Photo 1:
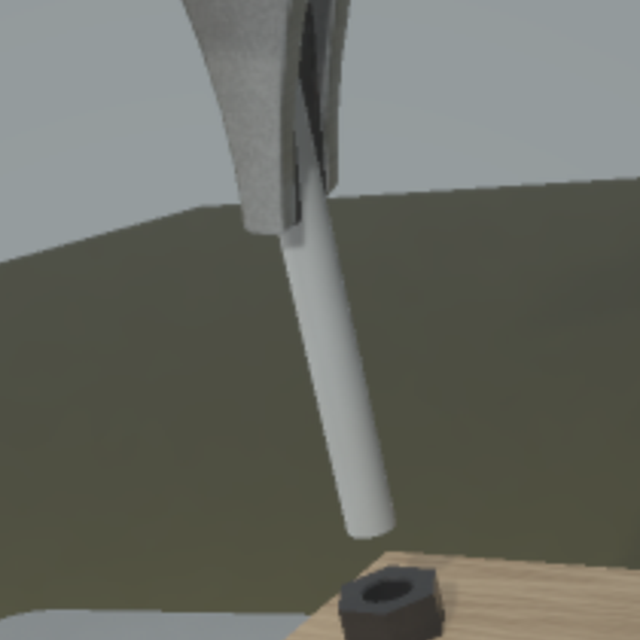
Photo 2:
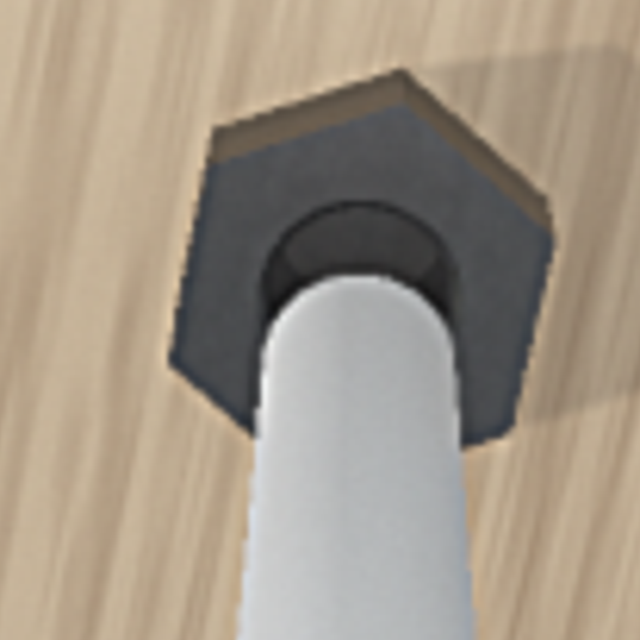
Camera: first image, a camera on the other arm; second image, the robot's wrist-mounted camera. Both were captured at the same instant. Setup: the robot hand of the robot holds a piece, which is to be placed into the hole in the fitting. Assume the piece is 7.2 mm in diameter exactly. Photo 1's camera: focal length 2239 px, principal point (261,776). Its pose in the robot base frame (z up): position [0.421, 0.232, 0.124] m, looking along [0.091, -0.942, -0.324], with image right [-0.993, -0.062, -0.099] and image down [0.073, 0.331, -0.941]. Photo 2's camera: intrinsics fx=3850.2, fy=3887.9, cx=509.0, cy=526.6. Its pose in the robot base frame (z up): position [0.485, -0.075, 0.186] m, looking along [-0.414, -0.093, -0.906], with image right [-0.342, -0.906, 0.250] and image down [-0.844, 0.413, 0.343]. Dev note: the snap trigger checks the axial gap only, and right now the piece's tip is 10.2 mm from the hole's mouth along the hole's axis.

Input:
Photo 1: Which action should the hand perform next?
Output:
It's lined up and straight, so guide it straight in.
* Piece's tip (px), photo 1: (371,526)
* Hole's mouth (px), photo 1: (386,589)
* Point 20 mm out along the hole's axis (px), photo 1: (358,464)
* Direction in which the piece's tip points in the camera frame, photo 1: [0.23, 0.85, 0.48]
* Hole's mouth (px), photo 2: (360,302)
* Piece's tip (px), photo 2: (359,368)
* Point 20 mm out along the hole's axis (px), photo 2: (359,446)
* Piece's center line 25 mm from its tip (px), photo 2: (357,586)
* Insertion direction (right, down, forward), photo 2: [-0.03, -0.31, 0.95]
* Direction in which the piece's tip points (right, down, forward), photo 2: [-0.03, -0.31, 0.95]
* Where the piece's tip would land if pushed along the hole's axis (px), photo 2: (359,300)
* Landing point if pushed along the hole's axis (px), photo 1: (386,589)
